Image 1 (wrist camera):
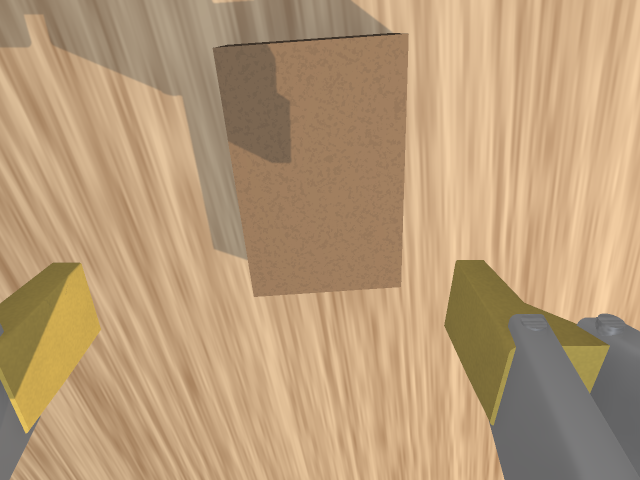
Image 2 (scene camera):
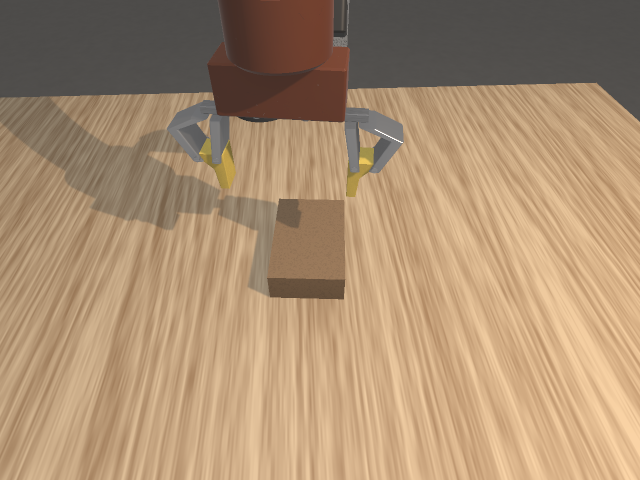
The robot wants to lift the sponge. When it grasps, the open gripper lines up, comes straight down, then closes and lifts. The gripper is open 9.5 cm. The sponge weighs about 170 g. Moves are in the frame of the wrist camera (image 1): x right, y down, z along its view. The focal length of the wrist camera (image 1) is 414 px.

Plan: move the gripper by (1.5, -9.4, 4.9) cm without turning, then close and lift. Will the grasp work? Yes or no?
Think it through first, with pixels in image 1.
Open fingertips: (202, 34) and (449, 35)
Their height above the table: 1.1 cm
Way in: clear.
The fingers overlap it by 1.8 cm from their tips.
Width at the pads: 6.7 cm
Once gripped, the pads press on it head-on.
Weight: about 170 g
Center of mass: (319, 173), 5.0 cm horizontally from the middle of where it's gripped
The pads can hold that.
Answer: Yes

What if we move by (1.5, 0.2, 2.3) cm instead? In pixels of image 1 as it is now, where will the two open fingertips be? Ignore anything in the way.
(180, 294) and (474, 292)

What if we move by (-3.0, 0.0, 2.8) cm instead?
(47, 286) and (333, 283)

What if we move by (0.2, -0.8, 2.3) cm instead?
(137, 262) and (434, 260)

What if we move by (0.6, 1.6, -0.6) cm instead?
(103, 367) and (482, 362)
